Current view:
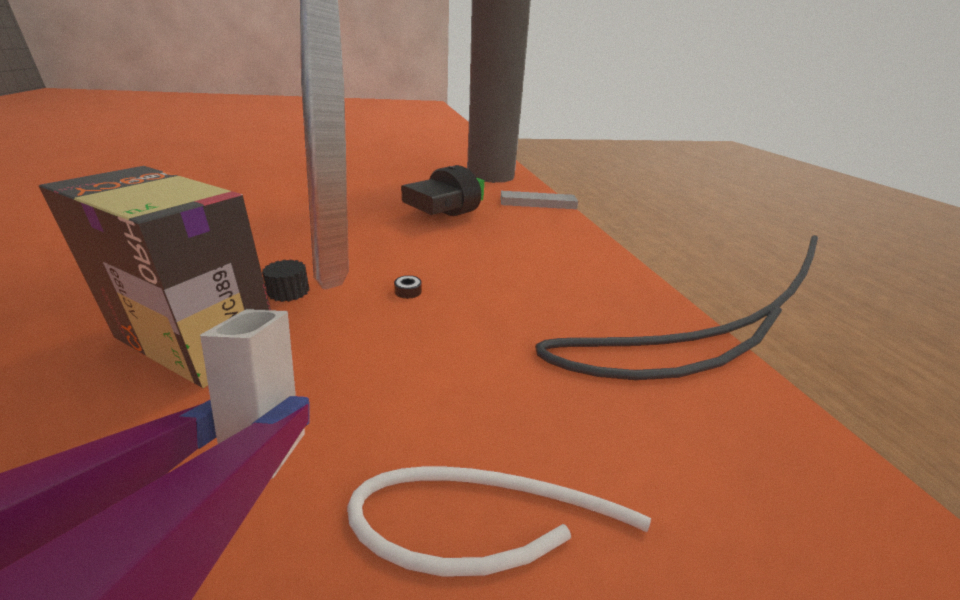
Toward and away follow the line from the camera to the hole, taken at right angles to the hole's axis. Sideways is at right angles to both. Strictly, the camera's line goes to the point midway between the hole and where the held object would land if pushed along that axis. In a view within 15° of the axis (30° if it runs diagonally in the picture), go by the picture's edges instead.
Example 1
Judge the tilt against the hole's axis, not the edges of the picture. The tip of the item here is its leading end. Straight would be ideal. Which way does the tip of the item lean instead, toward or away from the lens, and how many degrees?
Away from the lens, 10°

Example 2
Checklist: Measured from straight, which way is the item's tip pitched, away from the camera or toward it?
The tip is pitched 10° away from the camera.

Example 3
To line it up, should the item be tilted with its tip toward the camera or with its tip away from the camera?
Tilt it 10° with its tip toward the camera.

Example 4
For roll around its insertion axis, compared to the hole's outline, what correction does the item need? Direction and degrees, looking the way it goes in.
Counterclockwise 37°

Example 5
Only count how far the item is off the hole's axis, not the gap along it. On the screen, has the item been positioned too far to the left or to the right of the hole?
It has been positioned too far to the right.

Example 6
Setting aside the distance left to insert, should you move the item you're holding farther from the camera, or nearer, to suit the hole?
Nearer
